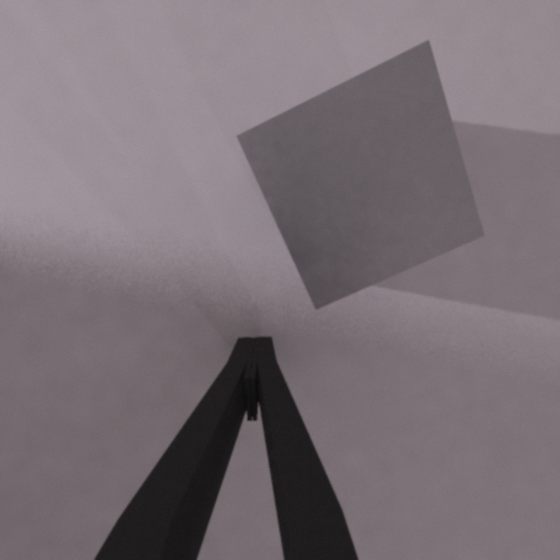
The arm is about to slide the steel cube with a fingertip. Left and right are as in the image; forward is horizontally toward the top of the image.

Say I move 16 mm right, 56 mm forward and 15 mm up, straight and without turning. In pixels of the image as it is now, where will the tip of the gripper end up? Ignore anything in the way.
[290, 243]

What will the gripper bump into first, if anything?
The steel cube

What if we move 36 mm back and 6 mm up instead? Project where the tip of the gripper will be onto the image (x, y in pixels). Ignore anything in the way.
[256, 426]

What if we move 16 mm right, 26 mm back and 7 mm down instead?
[287, 391]

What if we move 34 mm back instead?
[257, 414]

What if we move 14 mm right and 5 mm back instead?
[285, 363]

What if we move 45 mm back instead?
[257, 433]
